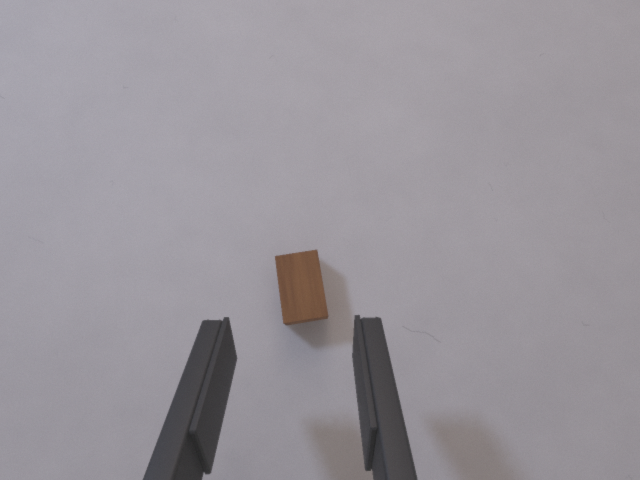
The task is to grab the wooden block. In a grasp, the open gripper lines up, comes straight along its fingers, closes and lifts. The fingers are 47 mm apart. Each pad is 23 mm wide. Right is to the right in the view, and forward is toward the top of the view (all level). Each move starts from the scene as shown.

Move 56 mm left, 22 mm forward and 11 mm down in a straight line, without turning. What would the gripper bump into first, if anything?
Nothing

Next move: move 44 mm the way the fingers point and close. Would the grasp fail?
No

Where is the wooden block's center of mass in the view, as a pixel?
[301, 287]

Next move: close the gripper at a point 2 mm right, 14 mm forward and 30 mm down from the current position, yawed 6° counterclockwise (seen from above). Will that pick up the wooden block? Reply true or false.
true

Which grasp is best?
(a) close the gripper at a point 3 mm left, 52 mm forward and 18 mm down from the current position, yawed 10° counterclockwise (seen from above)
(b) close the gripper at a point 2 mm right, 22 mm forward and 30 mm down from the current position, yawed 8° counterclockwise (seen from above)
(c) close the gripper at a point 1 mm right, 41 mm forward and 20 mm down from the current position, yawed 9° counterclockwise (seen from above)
(b)
